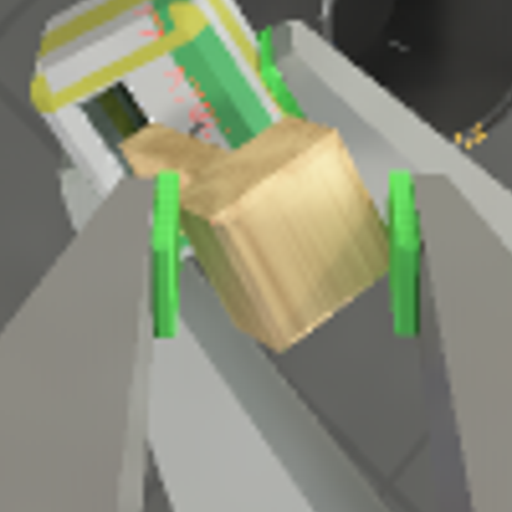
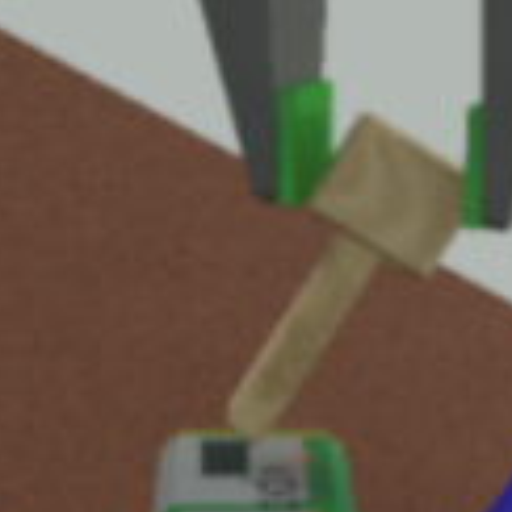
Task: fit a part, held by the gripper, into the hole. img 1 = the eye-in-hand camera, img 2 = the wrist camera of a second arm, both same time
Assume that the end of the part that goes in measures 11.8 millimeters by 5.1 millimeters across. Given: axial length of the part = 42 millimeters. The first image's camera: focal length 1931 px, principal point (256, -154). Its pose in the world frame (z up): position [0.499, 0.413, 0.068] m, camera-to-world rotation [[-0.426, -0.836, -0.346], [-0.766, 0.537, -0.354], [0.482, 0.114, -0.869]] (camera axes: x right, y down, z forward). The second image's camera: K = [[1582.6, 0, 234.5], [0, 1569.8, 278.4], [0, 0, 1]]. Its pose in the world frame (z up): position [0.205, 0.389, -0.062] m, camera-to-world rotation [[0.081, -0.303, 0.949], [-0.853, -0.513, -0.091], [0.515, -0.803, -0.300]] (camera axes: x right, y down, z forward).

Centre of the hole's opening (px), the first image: (127, 135)
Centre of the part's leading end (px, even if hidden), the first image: (157, 172)
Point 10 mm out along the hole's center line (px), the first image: (121, 175)
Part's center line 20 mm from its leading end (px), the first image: (225, 203)
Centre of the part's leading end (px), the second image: (244, 424)
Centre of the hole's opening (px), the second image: (224, 456)
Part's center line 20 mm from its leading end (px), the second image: (327, 293)
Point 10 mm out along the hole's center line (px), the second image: (224, 384)
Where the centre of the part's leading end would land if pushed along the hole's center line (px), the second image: (244, 467)
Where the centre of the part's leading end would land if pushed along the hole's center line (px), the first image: (159, 148)
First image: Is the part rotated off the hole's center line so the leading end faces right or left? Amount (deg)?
23° left
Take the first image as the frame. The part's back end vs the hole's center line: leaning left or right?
Right
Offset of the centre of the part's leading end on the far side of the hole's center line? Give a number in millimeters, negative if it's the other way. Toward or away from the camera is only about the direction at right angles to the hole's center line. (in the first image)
+1.4
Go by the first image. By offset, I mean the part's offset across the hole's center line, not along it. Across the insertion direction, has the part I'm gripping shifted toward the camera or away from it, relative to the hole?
It has shifted away from the camera.
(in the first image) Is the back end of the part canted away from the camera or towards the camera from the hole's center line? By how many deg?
22° towards
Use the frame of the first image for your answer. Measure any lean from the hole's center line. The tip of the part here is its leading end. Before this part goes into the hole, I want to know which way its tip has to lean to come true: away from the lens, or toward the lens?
Toward the lens
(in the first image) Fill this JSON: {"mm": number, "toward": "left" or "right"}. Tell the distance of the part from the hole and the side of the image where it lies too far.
{"mm": 4.2, "toward": "right"}
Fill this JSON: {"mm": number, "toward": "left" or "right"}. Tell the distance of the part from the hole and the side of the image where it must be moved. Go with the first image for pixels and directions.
{"mm": 4.2, "toward": "left"}
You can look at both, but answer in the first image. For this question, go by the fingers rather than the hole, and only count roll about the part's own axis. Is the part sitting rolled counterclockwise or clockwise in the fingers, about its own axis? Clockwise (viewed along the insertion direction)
Counterclockwise
